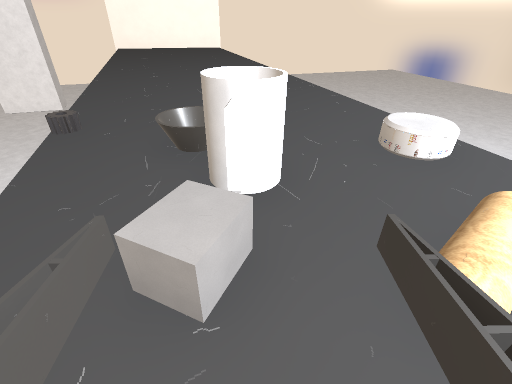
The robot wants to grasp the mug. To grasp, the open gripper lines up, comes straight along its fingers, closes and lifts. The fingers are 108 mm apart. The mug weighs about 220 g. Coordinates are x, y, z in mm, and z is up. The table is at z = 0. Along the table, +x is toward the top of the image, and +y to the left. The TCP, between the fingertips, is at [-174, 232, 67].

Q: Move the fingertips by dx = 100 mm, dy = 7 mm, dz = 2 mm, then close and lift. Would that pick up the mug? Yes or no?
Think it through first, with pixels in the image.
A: Open fingertips: [164, 135] and [318, 136]
Their height above the table: 69 mm
Way in: clear.
Between the pads: nothing. They close 4 mm short of it.
Answer: No

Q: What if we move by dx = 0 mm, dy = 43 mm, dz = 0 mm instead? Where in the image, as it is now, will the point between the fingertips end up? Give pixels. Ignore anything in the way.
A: [139, 230]

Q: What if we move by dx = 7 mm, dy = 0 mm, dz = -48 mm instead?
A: [248, 295]

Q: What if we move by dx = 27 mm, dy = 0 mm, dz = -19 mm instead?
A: [249, 225]

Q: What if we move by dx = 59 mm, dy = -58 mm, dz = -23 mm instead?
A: [342, 200]

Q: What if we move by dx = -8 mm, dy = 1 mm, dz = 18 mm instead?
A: [243, 206]

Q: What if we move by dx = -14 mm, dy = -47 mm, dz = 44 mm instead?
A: [420, 143]

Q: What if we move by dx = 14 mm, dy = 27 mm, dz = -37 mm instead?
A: [195, 268]
